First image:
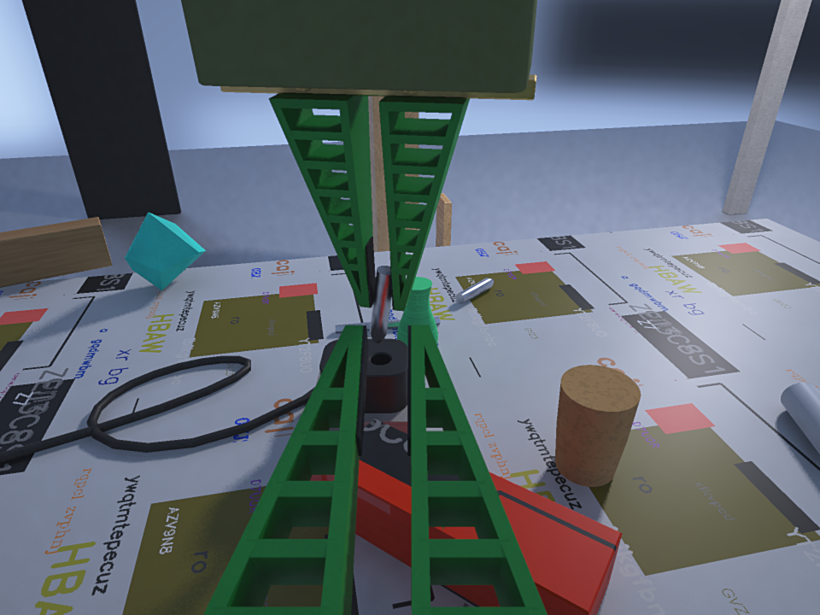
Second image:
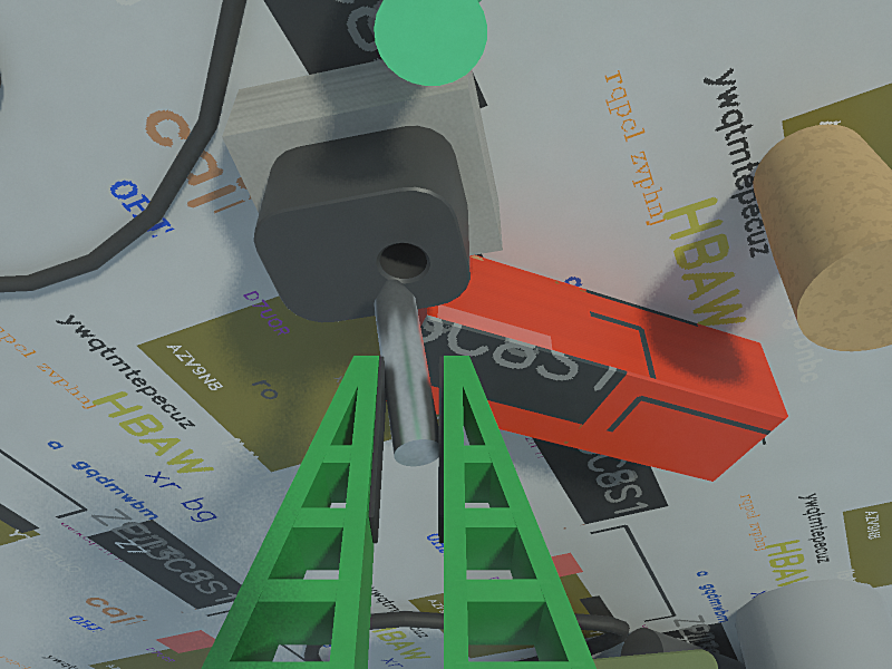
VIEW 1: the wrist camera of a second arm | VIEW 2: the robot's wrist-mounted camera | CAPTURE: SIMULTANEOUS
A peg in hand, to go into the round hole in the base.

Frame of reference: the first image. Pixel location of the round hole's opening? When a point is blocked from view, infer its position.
[380, 358]

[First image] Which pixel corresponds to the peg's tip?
[377, 341]

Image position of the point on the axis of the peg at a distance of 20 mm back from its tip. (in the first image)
[381, 303]

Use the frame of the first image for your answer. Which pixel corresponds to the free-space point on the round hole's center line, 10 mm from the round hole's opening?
[379, 339]

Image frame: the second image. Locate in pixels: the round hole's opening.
[403, 263]

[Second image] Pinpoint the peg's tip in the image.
[392, 285]

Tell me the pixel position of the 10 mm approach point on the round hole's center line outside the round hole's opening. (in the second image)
[401, 299]

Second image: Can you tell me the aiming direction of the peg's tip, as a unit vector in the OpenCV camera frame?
[-0.15, -0.75, 0.65]

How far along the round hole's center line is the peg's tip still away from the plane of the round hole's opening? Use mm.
8.0 mm

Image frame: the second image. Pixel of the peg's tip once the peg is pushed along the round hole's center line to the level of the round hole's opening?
[394, 257]

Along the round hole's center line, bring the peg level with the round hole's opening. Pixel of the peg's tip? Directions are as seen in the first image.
[377, 356]

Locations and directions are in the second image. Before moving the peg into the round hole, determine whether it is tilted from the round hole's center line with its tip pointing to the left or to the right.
Left

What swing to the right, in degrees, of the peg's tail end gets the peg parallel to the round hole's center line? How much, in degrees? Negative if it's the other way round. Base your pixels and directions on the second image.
-9

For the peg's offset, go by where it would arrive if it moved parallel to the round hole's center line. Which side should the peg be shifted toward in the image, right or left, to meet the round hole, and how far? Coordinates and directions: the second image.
Right, 1.8 mm

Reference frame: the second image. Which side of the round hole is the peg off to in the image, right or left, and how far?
Left, 1.8 mm

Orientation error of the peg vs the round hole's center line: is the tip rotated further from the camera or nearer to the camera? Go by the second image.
Nearer

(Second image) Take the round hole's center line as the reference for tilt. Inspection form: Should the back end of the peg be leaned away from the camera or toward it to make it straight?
The back end should be leaned 2° toward the camera.

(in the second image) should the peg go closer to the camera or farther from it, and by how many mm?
farther from the camera, 1.5 mm

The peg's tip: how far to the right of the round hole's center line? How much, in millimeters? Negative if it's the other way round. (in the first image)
-1.2

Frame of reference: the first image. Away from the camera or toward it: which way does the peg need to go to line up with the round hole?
toward

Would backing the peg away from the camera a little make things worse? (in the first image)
Yes
